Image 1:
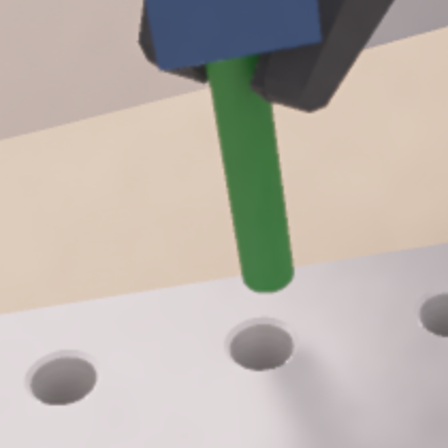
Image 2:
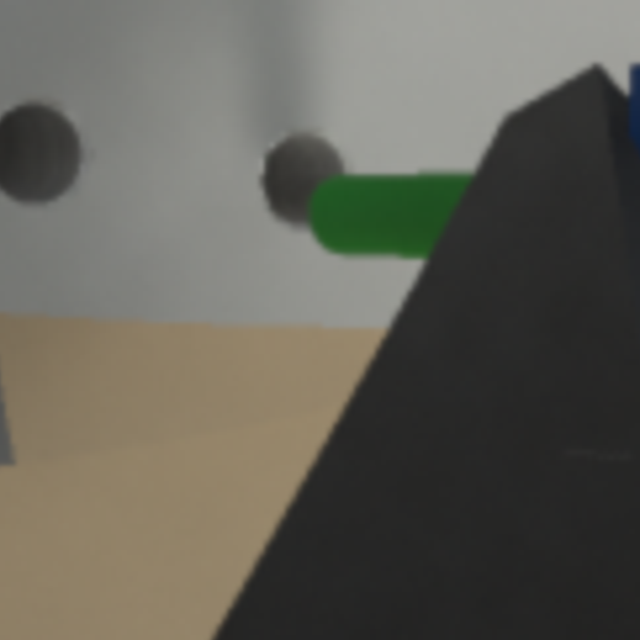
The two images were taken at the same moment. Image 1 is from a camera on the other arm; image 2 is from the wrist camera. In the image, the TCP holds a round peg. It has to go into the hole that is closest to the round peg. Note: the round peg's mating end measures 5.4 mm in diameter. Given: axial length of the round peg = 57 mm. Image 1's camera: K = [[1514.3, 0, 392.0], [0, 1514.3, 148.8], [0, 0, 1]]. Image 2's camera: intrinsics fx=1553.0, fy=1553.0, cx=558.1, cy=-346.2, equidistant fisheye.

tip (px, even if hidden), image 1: [268, 277]
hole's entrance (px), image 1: [261, 343]
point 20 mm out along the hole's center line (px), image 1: [249, 197]
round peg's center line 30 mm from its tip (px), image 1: [234, 52]
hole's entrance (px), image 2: [308, 179]
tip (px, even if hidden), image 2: [338, 215]
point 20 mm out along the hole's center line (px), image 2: [465, 198]
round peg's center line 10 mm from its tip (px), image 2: [427, 215]
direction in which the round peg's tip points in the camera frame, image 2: [-0.66, 0.28, 0.70]
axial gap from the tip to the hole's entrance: 0.73 cm
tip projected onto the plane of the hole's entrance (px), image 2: [287, 206]
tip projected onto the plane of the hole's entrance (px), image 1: [272, 327]

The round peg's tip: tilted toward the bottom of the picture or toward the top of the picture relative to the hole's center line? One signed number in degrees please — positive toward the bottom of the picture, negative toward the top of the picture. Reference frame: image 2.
+5

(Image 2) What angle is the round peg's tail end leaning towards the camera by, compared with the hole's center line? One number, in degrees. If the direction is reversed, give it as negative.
-3

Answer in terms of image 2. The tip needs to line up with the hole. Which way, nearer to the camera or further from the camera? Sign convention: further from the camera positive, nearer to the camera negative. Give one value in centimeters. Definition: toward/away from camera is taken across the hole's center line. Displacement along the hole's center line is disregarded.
+0.13

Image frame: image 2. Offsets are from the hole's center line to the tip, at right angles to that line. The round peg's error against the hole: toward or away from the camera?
Toward

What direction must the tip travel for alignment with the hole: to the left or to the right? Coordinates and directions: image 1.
left
